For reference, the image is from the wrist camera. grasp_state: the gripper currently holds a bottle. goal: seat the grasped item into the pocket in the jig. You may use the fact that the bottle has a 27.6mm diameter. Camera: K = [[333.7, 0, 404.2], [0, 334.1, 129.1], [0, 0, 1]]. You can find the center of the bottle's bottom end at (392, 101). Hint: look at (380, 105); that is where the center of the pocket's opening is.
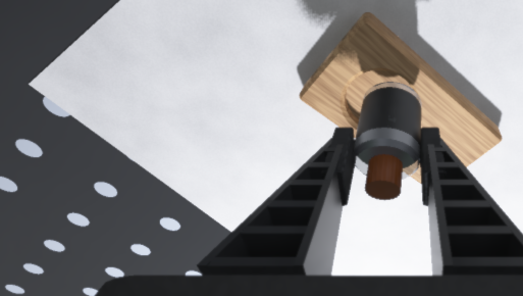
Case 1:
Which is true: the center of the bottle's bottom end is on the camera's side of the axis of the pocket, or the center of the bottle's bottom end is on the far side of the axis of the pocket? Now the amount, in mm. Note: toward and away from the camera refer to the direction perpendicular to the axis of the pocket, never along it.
8 mm to the camera's side
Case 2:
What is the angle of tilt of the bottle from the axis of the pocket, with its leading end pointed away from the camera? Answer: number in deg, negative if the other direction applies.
-13
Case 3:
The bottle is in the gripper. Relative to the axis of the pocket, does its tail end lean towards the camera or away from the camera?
Away
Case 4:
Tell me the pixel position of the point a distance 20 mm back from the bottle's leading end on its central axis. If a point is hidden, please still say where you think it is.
(389, 133)
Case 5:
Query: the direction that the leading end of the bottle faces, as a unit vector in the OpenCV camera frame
[0.05, -0.73, 0.68]
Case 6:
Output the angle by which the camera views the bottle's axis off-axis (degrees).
43
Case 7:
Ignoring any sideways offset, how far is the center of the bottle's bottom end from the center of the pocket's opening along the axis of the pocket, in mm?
10 mm
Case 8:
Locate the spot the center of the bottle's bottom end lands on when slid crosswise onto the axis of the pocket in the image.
(378, 115)
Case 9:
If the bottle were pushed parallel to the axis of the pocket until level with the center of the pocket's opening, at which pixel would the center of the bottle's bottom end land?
(393, 91)
